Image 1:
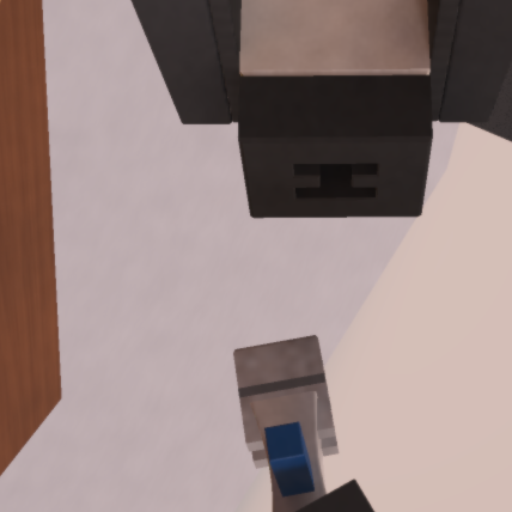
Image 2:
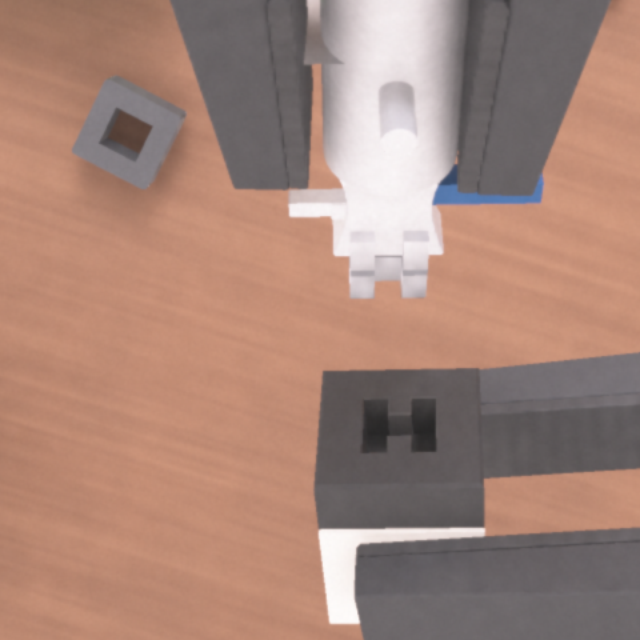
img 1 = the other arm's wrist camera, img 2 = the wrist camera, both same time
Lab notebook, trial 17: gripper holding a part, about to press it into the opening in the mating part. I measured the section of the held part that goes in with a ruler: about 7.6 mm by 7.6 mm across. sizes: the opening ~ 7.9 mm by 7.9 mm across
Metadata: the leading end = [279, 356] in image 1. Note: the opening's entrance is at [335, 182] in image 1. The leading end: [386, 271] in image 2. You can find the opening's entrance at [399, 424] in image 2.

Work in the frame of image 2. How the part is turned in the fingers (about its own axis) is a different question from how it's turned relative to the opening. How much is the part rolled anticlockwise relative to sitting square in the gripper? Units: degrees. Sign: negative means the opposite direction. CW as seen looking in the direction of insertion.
3

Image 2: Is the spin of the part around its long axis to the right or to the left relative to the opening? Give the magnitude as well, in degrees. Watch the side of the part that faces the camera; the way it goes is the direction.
3° right

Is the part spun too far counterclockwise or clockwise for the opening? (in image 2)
Counterclockwise

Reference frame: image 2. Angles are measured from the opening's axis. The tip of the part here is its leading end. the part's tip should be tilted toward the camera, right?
yes

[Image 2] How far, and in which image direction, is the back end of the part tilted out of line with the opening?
3° to the right

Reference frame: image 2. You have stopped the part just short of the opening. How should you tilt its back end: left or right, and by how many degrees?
Left, 3°

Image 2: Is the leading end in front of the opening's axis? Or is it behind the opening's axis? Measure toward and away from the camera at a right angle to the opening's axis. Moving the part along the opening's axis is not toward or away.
behind
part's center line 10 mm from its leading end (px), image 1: [296, 462]
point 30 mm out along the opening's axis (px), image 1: [337, 495]
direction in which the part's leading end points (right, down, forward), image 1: [-0.16, -0.87, 0.47]
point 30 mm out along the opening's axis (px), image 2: [386, 203]
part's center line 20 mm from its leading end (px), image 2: [390, 130]
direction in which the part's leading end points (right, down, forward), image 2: [0.00, 0.64, 0.77]
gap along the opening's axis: 17 mm
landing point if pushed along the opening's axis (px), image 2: [393, 389]
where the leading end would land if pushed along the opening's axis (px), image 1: [281, 185]

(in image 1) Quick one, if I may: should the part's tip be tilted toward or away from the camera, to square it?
Toward

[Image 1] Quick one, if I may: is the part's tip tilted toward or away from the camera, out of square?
Away
